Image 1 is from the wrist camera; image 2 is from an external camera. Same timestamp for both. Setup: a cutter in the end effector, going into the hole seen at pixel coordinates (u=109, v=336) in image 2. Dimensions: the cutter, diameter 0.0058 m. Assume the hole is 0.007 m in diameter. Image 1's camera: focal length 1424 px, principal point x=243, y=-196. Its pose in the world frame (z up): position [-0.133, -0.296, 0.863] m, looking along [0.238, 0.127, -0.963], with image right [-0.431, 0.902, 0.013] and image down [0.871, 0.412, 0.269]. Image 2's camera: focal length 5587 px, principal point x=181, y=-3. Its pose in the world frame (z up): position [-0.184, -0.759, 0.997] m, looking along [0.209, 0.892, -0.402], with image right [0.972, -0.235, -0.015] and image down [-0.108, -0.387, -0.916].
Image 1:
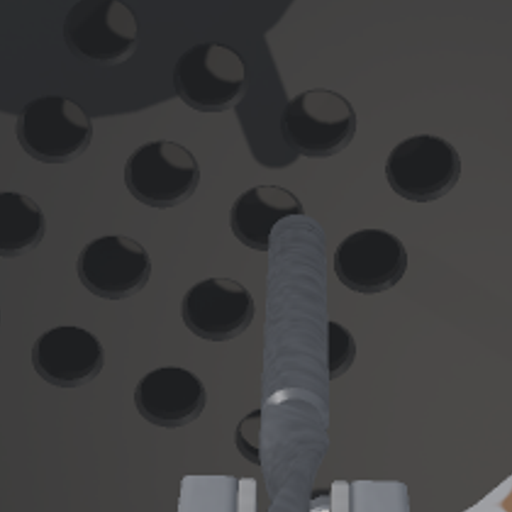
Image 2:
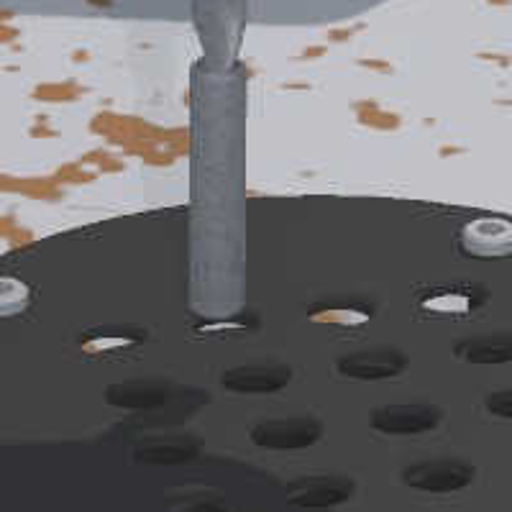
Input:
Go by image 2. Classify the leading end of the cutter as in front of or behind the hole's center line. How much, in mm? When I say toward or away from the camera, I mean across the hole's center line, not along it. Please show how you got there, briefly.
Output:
Image 2: leading end at x=216, y=308, hole at x=109, y=336
Image 1: leading end at x=297, y=236, hole at x=423, y=168
Let g be the gap along the axis, d the offset away from image 2's camera, and s the offset to the right in image 2
s ≈ 11.3 mm
In image 2 it looks 2.7 mm out along the axis: 0.89 g + 0.46 d = 2.7
In image 1 it looks -14.3 mm across the axis (right is positive): 0.6 d - 0.8 s = -14.3
Solving: g = 7.6 mm, d = -8.8 mm
=> 8.8 mm in front

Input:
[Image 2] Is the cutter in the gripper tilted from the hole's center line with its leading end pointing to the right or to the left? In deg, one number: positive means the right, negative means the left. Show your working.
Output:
Leading end at x=216, y=308
30 mm back along its center line: x=218, y=53
If it were straight, that would be at x=213, y=45
The difference has a component of 4.9 px to the right
At about 9.81 px/mm, that's 4.9 / 9.81 = 0.5 mm
Its tail end leans asin(0.5 / 30) = 1° that way, so its leading end points to the left
=> -1

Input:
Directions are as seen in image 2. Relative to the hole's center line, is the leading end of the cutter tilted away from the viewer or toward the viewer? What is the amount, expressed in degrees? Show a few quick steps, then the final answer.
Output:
If it were straight, the cutter would be seen about 63° from end-on
It's seen about 60° from end-on
Its tail end leans 63 - 60 = 3° toward the viewer, so its leading end points away from the viewer
=> 3° away
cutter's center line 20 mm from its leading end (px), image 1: x=295, y=357
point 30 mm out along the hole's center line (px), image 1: x=469, y=344
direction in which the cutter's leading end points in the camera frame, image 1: [0.04, -0.25, 0.97]
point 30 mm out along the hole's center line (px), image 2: x=104, y=79
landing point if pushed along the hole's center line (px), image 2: x=217, y=373
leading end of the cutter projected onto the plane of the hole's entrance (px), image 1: x=294, y=197
